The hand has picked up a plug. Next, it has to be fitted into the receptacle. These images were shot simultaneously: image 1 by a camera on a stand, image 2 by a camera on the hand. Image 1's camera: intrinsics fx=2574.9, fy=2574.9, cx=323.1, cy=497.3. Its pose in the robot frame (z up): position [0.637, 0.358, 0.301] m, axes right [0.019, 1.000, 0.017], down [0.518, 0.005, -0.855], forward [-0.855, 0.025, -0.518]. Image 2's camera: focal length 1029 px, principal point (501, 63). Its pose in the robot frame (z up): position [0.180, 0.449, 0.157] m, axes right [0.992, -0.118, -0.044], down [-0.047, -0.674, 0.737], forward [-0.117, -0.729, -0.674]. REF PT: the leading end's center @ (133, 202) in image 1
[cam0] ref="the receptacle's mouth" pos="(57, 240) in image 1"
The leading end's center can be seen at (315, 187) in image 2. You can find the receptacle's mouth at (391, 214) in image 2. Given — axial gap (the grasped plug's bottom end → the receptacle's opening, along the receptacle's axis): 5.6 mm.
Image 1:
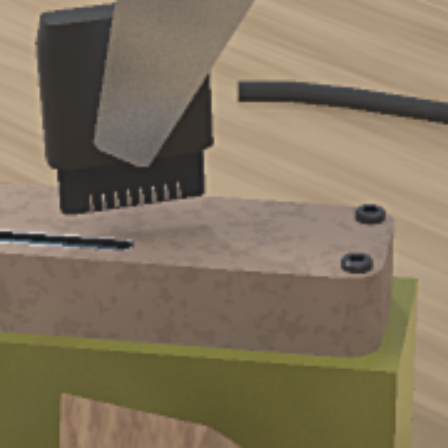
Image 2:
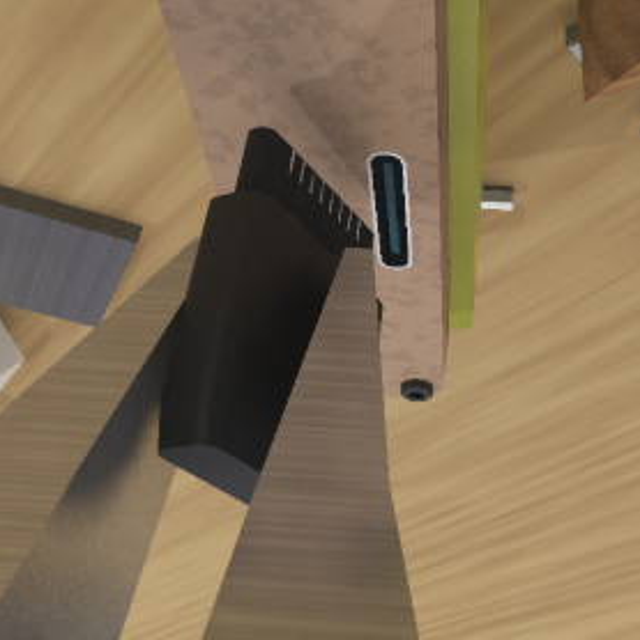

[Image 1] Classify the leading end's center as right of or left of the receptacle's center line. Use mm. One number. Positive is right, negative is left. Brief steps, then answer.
Leading end at (133, 202), receptacle at (57, 240)
Gap along the axis ≈ 5.6 mm
Pushed straight in, it lands at (134, 226)
Its miss has a component of 76.8 px right
Scale that way ≈ 4.71 px/mm
Offset = 76.8 / 4.71 = 16.3 mm
=> 16.3

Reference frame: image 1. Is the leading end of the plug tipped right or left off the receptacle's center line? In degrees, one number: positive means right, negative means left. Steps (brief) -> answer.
Leading end at (133, 202)
10 mm back along its center line: (130, 159)
If it were straight, that would be at (132, 158)
The difference has a component of 2.0 px left
At about 4.75 px/mm, that's 2.0 / 4.75 = 0.4 mm
Its tail end leans asin(0.4 / 10) = 2° that way, so its leading end points right
=> 2

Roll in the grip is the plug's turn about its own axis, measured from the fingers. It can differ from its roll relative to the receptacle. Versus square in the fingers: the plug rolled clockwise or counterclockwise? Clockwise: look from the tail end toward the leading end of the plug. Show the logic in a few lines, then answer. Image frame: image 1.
Across its leading end, its midline runs from (62, 212) to (203, 191)
Square in the fingers, that would run from (62, 199) to (204, 204)
So it's rolled about 24° counterclockwise
=> Counterclockwise

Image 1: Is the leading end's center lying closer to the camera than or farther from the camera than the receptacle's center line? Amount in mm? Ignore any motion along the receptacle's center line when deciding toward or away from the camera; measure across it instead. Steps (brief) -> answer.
Image 1: leading end at (133, 202), receptacle at (57, 240)
Image 2: leading end at (315, 187), receptacle at (391, 214)
Let g be the gap along the axis, d the offset away from image 1's camera, and s the offset to the right in image 1
s ≈ 16.3 mm
In image 1 it looks 7.6 mm out along the axis: 0.9 g + 0.43 d - 0.01 s = 7.6
In image 2 it looks -11.4 mm across the axis (right is positive): -0.94 d - 0.34 s = -11.4
Solving: g = 5.6 mm, d = 6.2 mm
=> Farther, 6.2 mm

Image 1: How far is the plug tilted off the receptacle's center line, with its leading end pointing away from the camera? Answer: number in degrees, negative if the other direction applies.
0

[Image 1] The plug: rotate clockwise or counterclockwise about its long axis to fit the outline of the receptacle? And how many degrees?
Clockwise, 24°

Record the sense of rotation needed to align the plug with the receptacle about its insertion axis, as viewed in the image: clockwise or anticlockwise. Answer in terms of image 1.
clockwise

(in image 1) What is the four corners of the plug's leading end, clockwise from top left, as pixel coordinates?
(60, 208), (201, 187), (206, 196), (64, 217)

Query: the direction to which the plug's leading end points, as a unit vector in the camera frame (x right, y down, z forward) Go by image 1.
[0.02, 0.85, 0.53]

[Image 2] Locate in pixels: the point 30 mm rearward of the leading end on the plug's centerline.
(280, 385)

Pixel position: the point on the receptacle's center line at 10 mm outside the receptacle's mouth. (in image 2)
(383, 269)

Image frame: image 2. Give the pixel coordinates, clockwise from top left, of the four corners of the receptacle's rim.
(369, 154), (402, 156), (409, 266), (381, 265)

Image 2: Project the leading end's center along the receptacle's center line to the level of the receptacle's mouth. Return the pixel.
(321, 156)

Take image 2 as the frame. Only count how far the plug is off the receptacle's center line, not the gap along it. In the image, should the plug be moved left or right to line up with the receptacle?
Right

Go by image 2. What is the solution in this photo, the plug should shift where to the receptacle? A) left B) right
B
